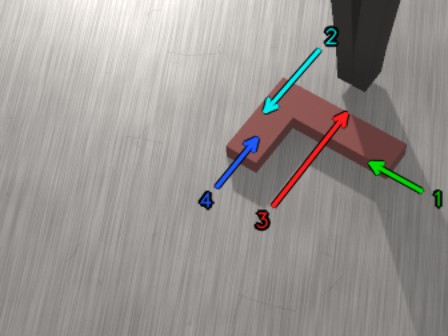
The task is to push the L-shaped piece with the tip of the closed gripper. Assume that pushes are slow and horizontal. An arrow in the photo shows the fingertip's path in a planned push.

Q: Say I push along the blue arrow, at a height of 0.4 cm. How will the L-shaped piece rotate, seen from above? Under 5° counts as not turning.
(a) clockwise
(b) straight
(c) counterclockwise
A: a
